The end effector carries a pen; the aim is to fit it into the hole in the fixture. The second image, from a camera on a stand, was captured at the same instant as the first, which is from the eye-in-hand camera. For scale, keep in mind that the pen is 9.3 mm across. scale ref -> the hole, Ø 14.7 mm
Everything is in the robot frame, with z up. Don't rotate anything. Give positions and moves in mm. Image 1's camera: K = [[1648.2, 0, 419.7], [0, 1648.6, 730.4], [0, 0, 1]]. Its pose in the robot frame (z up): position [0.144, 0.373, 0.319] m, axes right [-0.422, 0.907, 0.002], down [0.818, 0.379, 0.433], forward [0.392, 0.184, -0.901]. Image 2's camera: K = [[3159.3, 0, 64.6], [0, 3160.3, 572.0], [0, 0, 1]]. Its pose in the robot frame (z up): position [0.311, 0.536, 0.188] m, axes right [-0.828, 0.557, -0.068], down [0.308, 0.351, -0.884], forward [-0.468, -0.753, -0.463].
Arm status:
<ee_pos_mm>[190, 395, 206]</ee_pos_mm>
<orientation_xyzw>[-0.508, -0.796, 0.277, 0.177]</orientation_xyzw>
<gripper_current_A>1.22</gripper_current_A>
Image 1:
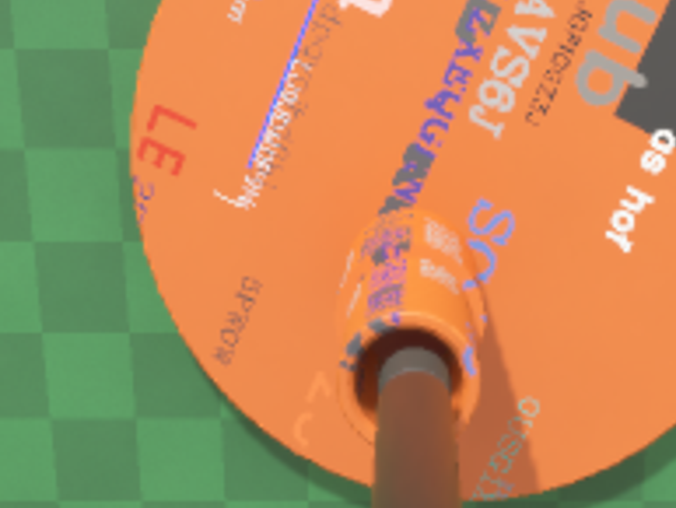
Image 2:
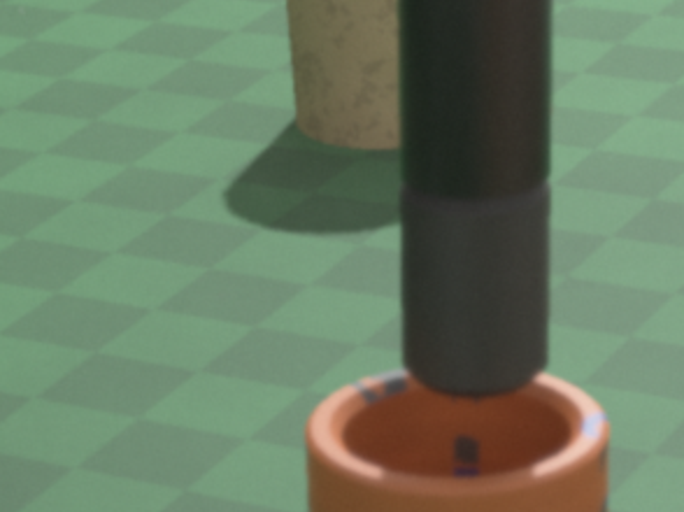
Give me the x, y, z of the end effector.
[190, 395, 206]
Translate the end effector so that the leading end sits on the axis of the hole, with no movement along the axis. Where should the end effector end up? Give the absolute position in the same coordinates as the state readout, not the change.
[191, 395, 206]
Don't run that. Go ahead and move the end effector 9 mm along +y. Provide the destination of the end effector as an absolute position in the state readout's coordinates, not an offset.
[190, 404, 206]
